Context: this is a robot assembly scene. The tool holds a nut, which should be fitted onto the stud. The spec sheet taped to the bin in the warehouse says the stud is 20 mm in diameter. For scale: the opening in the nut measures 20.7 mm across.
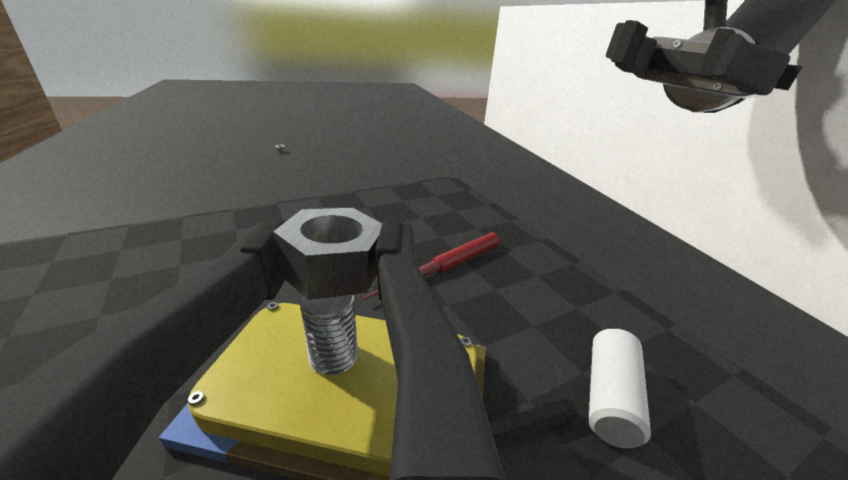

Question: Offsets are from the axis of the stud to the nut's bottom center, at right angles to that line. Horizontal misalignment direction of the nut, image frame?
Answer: right

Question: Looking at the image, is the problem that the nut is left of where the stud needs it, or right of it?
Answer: It's right of it.

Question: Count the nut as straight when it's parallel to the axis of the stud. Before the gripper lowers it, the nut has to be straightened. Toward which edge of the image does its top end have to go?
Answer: Left

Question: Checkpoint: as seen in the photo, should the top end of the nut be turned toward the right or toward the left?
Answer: left

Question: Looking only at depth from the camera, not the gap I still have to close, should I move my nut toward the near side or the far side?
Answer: Toward the near side.

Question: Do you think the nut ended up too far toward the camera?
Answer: No

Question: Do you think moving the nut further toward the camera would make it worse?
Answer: No
